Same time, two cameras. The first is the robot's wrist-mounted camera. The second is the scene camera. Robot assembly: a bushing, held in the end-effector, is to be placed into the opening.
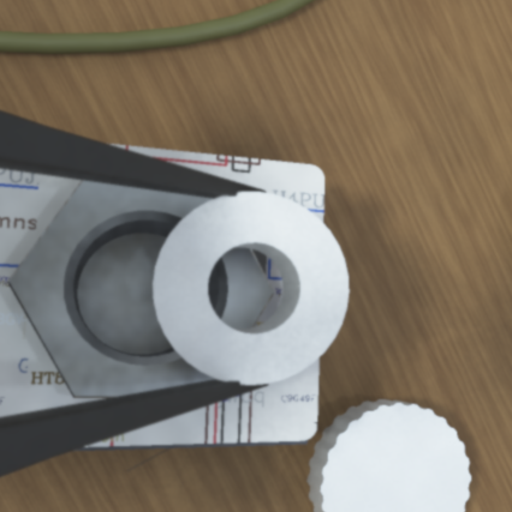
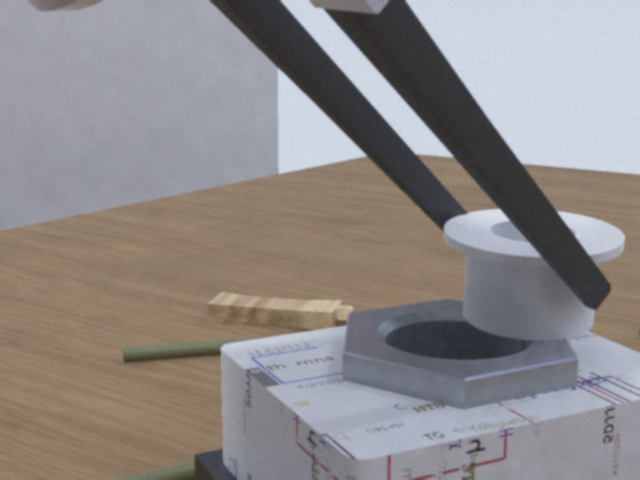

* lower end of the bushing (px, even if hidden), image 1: (242, 288)
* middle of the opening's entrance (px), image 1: (148, 287)
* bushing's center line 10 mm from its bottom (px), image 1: (248, 288)
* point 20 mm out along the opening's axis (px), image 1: (154, 280)
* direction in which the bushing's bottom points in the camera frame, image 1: [-0.34, 0.02, 0.94]
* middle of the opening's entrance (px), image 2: (455, 333)
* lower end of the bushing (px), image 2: (527, 316)
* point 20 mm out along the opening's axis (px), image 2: (458, 238)
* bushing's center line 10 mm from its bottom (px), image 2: (530, 271)
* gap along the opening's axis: 1.0 mm
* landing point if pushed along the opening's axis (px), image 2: (527, 320)
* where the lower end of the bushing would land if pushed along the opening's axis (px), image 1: (241, 288)
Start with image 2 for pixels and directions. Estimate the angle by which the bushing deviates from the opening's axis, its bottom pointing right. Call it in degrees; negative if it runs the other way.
-1
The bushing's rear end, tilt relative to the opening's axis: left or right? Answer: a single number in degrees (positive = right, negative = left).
1
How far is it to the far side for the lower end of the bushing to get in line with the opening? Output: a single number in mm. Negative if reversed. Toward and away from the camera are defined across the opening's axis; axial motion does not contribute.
-11.6
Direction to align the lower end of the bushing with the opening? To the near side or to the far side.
near side
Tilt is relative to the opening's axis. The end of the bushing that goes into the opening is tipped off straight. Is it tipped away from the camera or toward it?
away
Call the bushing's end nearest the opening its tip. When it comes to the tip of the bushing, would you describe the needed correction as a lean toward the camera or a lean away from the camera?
Toward
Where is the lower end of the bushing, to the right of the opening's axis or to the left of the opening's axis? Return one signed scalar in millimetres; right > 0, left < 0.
14.7
